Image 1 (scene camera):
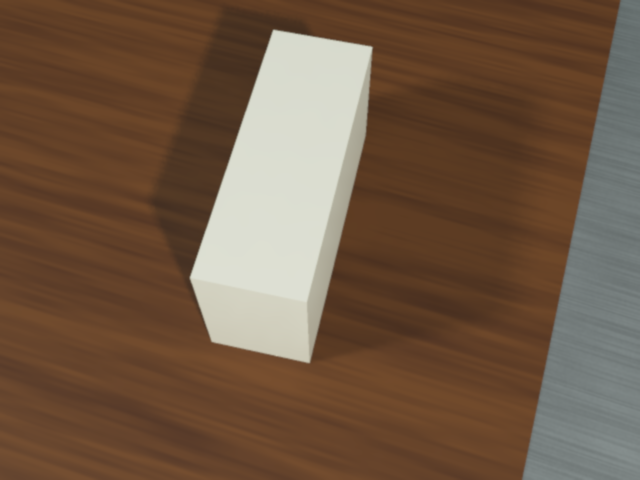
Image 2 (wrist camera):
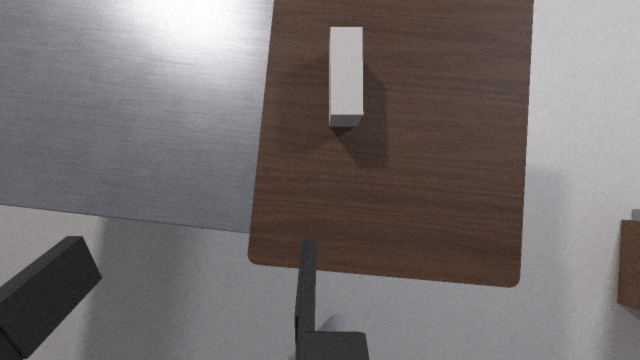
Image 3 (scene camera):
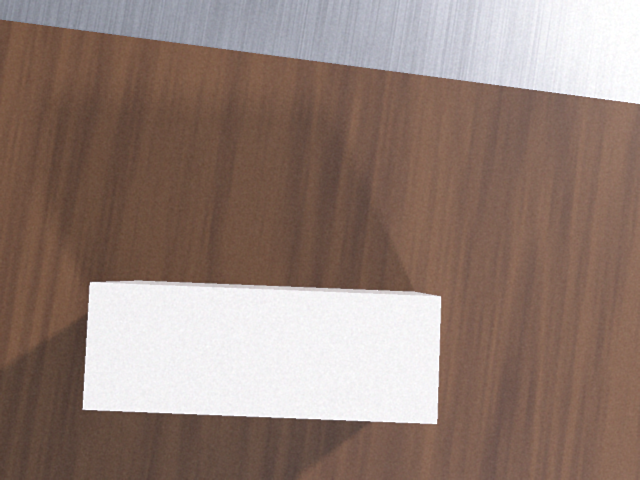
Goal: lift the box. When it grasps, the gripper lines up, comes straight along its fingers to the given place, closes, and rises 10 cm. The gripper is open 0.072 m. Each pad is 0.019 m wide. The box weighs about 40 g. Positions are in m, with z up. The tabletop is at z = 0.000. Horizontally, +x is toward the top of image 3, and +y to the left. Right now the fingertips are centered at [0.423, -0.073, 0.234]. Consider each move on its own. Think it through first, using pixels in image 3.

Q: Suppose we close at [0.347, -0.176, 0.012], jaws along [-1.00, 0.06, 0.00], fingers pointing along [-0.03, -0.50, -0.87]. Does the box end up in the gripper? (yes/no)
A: Open fingertips: [117, 447] and [134, 222]
Their height above the table: 0.012 m
Way in: clear.
The fingers overlap it by 0.017 m from their tips.
Width at the pads: 0.033 m
Once gripped, the pads press on it head-on.
Weight: about 40 g
Center of mass: [269, 343]
The pads can hold that.
Answer: yes

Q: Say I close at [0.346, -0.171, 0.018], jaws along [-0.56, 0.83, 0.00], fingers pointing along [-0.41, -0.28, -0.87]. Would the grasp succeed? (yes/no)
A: Open fingertips: [8, 402] and [199, 272]
Their height above the table: 0.018 m
Way in: a finger hits the box at [204, 285].
Answer: no

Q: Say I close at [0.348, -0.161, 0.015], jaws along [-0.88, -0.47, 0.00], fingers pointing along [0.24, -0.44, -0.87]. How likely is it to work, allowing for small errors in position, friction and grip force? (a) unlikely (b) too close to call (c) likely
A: Open fingertips: [25, 232] and [130, 432]
Their height above the table: 0.015 m
Way in: clear.
The fingers overlap it by 0.008 m from their tips.
They only catch its edge, so the first finger pushes it aside.
Answer: a

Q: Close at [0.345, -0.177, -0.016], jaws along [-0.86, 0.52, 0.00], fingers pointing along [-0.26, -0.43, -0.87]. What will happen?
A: Open fingertips: [96, 417] and [201, 246]
Their height above the table: -0.016 m
Way in: a finger hits the table at [144, 212].
Answer: A finger hits the table on the way in.
